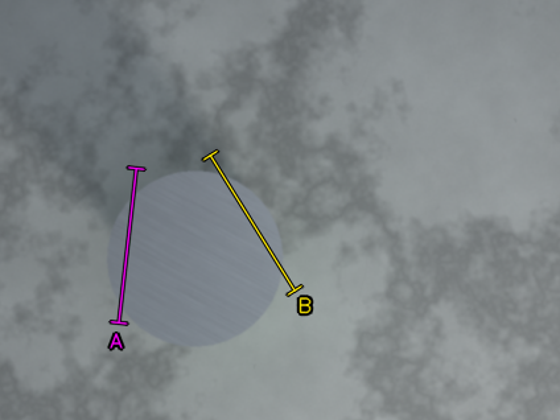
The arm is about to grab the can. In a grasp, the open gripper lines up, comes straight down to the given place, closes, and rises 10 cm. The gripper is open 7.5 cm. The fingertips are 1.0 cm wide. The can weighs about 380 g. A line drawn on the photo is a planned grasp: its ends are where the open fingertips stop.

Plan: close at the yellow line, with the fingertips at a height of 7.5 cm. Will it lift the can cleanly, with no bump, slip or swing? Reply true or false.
false
